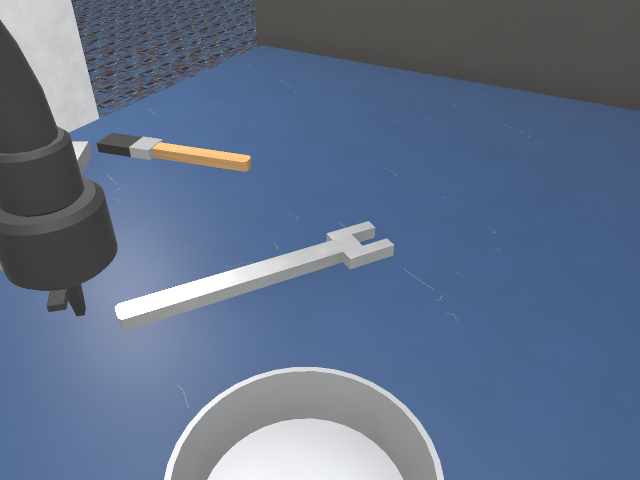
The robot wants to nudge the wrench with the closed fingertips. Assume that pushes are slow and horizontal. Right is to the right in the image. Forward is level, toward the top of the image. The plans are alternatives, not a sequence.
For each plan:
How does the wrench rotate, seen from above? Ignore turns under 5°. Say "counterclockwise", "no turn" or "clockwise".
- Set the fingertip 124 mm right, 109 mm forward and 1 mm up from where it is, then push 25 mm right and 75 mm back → counterclockwise
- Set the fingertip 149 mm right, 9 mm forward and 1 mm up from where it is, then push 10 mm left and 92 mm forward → clockwise
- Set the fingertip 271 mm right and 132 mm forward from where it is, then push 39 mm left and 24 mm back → no turn
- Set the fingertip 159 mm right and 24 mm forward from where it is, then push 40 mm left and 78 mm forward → clockwise
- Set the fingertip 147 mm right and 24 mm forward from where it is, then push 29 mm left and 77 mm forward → clockwise
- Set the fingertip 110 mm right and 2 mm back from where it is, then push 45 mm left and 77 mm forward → clockwise
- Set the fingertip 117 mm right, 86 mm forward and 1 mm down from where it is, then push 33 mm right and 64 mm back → counterclockwise
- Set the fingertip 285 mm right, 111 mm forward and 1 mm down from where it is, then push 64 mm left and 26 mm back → no turn
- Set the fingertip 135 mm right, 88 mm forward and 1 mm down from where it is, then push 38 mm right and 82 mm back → clockwise
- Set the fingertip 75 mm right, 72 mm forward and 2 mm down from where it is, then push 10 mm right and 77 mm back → counterclockwise
